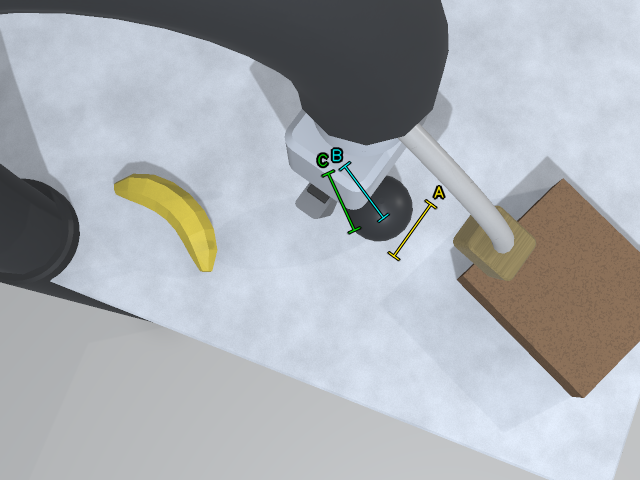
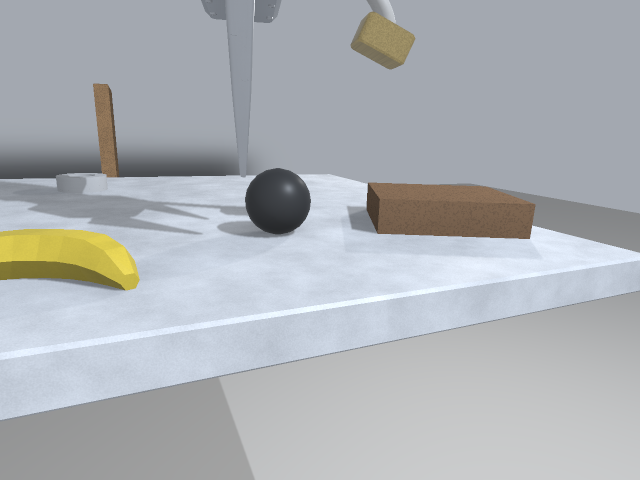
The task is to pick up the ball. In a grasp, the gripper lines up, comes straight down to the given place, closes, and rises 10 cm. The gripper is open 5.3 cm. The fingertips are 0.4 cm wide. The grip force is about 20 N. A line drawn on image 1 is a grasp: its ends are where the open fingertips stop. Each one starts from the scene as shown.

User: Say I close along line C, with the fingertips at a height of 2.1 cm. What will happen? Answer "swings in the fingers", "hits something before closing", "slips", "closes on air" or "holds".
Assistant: hits something before closing

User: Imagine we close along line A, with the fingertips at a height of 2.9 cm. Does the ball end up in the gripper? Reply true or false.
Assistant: false
